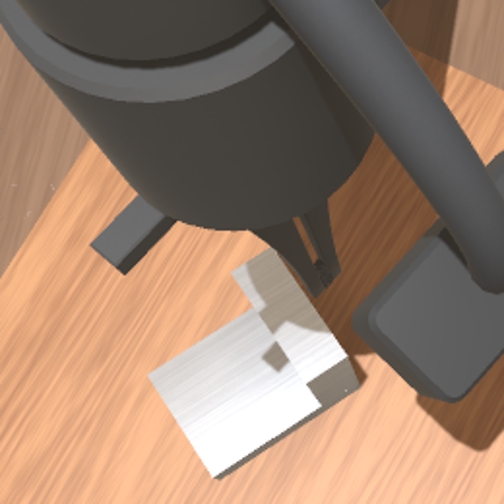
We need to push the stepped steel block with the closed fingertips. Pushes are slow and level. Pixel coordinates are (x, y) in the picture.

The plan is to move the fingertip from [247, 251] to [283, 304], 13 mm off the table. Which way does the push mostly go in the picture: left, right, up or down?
down

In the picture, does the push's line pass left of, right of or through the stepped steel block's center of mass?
Right of it

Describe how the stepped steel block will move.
It slides, and turns clockwise by about 5° (seen from above).
